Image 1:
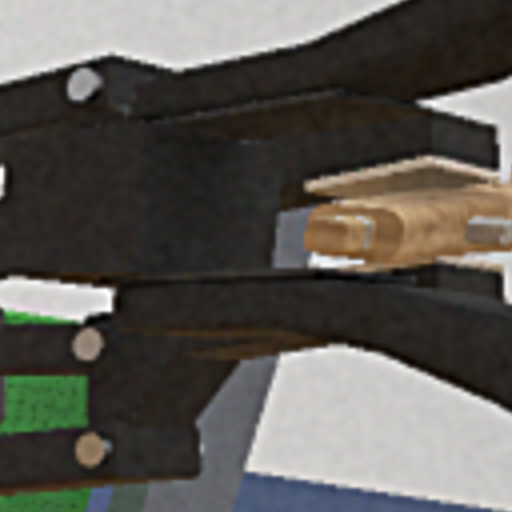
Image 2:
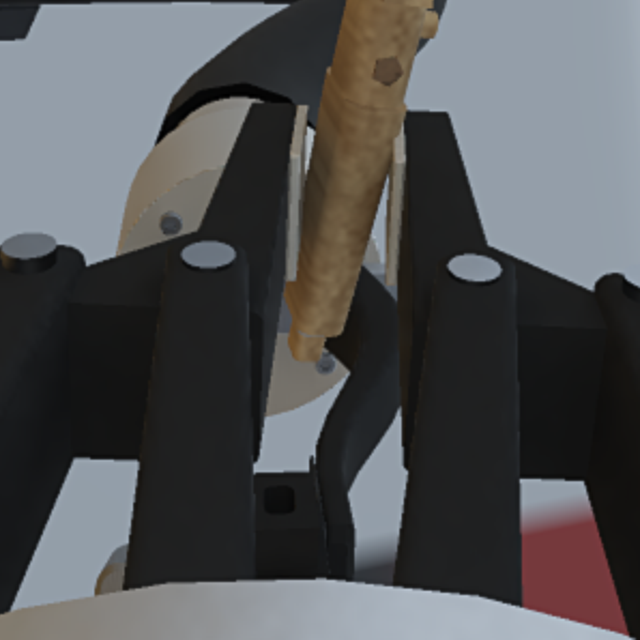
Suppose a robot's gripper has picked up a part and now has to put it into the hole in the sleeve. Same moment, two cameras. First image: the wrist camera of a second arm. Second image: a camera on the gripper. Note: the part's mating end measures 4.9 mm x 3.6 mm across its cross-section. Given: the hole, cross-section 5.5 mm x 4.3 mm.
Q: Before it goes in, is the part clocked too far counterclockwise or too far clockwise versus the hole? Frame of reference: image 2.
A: counterclockwise

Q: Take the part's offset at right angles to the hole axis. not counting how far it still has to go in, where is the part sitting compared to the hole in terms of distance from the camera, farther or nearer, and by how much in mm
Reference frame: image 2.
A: nearer, 3.8 mm

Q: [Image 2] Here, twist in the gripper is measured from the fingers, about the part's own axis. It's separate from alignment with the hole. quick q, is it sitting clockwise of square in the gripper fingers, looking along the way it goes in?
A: no

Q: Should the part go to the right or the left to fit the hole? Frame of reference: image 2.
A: It should go to the left.

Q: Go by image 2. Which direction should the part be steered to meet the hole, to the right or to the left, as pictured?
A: It should be steered to the left.

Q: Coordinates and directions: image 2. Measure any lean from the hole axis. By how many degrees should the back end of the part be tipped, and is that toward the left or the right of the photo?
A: 9.3°, toward the left.
